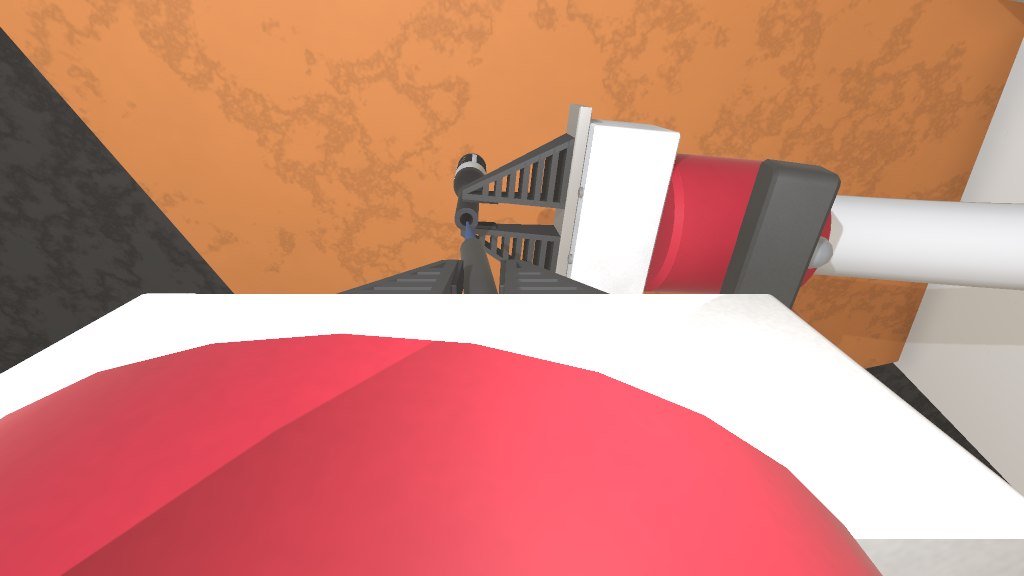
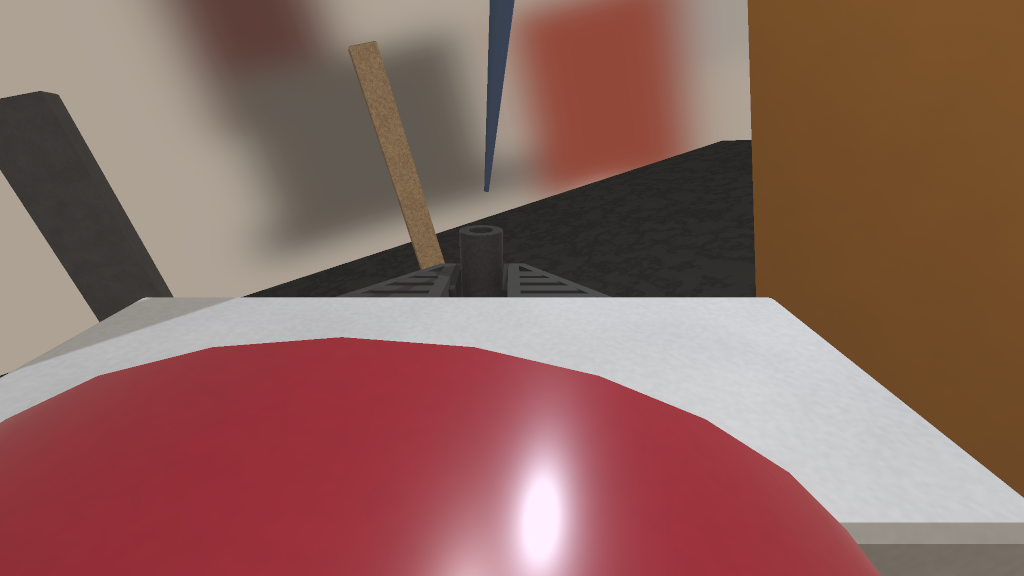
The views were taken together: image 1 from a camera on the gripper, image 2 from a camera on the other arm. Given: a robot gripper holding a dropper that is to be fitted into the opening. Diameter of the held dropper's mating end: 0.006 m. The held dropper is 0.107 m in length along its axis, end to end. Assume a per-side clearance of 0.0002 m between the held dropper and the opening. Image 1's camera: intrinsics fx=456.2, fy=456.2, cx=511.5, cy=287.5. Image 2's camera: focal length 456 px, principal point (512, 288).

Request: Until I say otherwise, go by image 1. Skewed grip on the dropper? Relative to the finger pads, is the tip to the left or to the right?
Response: left
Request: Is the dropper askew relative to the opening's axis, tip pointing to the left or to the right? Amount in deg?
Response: left, 3 degrees
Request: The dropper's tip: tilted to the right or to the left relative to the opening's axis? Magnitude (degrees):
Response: left, 3 degrees
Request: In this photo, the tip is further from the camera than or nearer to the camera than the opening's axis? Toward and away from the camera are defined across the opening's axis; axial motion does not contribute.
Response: nearer
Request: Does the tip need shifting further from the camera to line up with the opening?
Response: yes
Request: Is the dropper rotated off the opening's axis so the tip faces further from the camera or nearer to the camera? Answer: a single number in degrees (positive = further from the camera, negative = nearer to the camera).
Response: 6
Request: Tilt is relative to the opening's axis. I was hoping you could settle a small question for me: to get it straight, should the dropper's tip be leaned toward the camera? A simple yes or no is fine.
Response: Yes
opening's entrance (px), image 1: (466, 219)
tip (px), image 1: (467, 222)
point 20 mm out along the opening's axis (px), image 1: (464, 232)
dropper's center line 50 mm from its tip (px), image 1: (472, 250)
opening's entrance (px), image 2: (481, 230)
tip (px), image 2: (486, 191)
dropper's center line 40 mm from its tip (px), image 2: (501, 9)
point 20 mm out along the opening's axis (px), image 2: (479, 151)
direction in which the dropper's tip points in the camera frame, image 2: [-0.10, 0.91, 0.41]
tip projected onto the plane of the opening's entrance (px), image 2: (487, 230)
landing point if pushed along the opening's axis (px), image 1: (468, 216)
